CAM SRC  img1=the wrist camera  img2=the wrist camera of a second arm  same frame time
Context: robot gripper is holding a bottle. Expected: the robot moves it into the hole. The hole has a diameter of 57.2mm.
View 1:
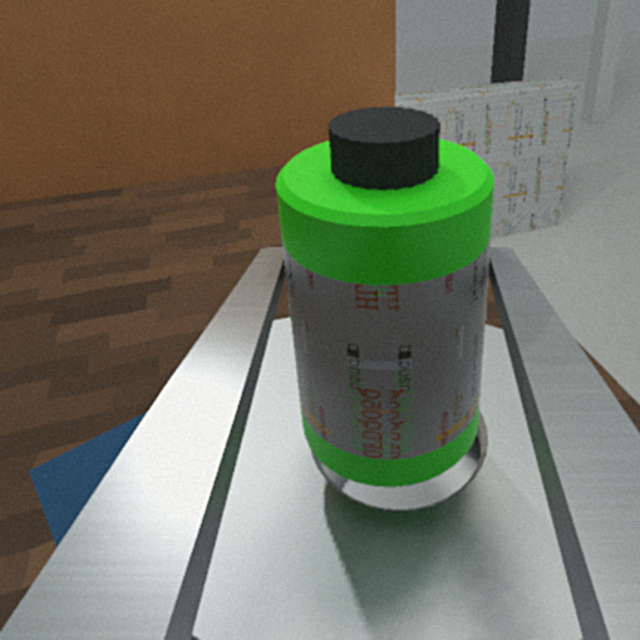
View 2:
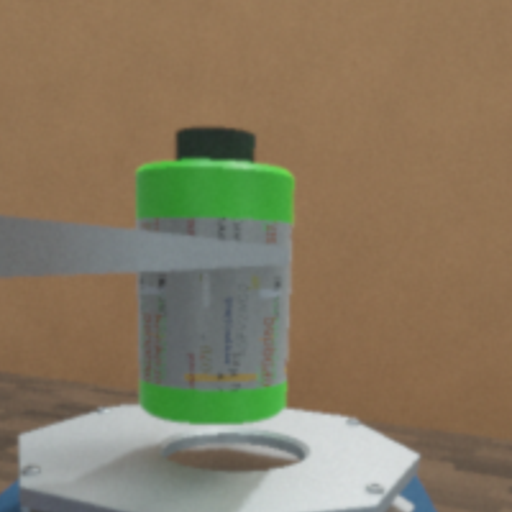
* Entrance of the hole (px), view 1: (398, 429)
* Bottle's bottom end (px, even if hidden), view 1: (390, 415)
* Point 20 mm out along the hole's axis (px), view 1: (398, 385)
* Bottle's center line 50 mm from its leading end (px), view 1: (387, 283)
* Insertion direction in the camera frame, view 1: [0.00, 0.90, 0.43]
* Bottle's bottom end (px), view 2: (213, 409)
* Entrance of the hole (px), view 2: (234, 447)
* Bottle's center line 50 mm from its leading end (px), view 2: (214, 275)
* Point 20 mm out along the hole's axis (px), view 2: (235, 398)
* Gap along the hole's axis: 16 mm
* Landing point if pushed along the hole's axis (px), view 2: (212, 449)
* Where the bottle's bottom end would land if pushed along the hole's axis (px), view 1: (390, 451)
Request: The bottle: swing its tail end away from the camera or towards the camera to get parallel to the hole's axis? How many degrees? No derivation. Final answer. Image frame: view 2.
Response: Towards, 0.7°
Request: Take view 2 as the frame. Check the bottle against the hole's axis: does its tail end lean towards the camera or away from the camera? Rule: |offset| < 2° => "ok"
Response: ok
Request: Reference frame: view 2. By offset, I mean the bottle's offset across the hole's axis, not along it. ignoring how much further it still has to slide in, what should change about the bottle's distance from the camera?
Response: make it farther
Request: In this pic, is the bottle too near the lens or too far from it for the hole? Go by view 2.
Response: Too near
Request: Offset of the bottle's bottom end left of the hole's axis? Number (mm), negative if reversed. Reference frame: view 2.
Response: 9
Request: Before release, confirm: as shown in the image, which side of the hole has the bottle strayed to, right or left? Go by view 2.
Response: Left
